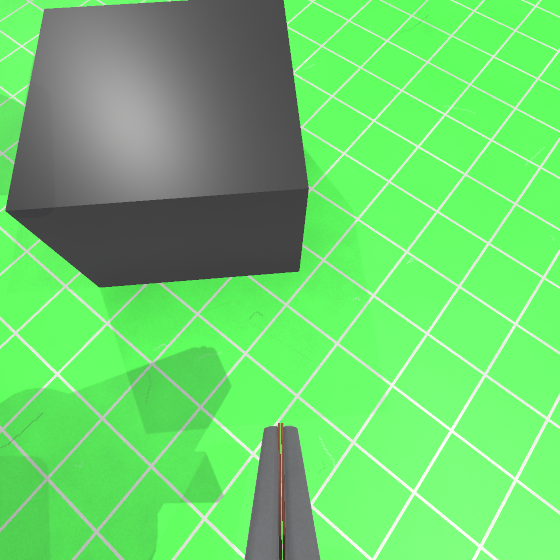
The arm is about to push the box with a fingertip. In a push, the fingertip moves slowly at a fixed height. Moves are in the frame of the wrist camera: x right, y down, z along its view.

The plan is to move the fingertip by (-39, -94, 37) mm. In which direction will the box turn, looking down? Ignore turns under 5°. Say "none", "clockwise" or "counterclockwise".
none

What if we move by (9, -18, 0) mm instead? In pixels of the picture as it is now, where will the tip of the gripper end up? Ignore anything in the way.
(310, 382)

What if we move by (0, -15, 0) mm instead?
(280, 390)

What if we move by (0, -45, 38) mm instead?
(280, 293)

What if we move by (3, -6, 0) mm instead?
(291, 417)

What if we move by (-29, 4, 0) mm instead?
(188, 452)

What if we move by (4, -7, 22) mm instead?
(291, 395)
